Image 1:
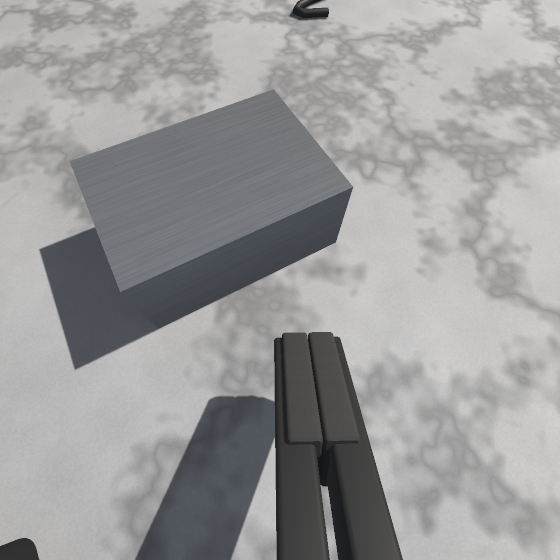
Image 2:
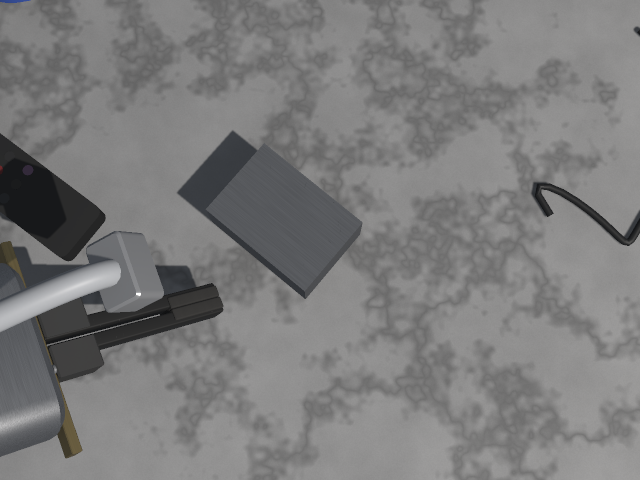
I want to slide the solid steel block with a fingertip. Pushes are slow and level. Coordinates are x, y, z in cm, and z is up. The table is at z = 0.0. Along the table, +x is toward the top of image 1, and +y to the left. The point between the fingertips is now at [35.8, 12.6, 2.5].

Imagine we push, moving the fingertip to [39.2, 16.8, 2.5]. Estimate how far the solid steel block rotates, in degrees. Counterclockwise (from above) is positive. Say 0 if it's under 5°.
-18

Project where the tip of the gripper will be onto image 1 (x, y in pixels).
[182, 254]

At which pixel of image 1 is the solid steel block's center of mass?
[217, 206]
